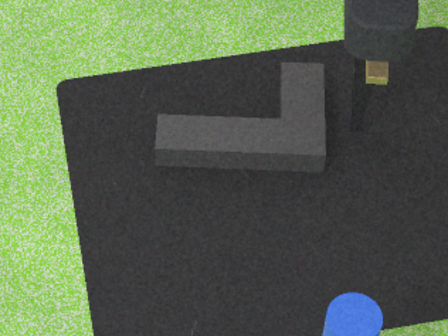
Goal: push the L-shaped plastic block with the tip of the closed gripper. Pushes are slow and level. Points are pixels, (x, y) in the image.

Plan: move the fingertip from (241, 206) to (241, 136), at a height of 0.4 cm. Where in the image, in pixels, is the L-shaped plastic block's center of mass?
(259, 129)

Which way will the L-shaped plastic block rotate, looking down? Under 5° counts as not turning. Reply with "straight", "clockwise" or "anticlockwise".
clockwise
